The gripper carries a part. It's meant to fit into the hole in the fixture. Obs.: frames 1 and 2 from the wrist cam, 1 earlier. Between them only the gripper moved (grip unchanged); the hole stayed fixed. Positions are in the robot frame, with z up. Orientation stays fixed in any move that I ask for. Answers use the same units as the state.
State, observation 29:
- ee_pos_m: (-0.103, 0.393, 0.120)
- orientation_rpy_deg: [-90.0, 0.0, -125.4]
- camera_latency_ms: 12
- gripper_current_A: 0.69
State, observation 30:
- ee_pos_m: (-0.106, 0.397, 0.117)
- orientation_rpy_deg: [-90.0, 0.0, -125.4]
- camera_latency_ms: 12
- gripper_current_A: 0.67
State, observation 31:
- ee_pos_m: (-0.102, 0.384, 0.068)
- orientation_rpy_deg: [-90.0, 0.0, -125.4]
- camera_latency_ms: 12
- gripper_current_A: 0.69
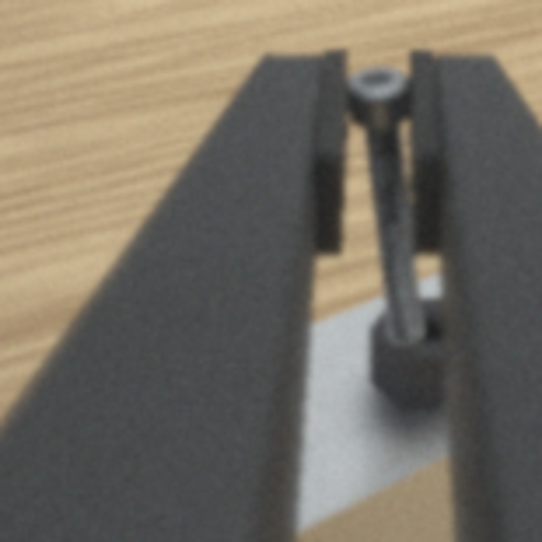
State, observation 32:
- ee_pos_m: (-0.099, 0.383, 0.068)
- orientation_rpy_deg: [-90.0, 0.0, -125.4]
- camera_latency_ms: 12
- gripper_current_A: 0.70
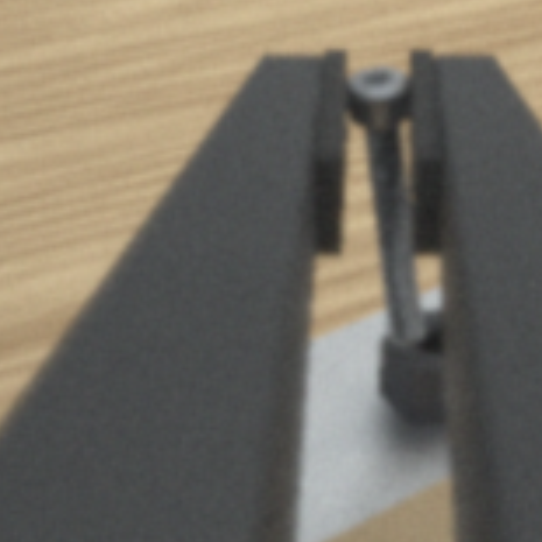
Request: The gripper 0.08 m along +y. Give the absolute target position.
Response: (-0.099, 0.463, 0.068)
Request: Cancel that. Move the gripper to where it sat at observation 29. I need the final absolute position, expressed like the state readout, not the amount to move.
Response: (-0.103, 0.393, 0.120)
